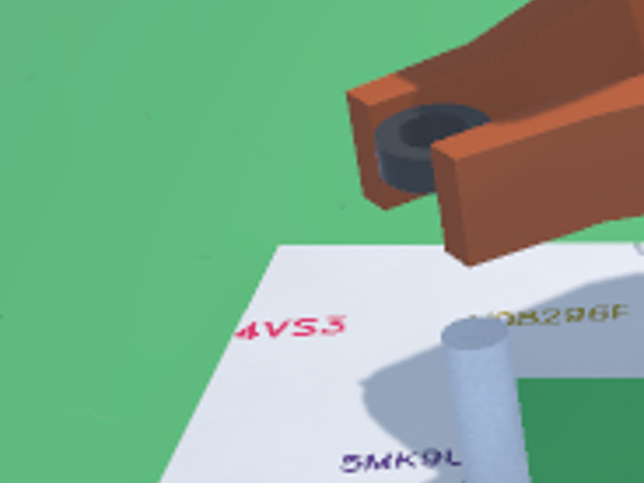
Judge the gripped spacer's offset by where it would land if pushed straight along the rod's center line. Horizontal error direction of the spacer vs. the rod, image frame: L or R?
L
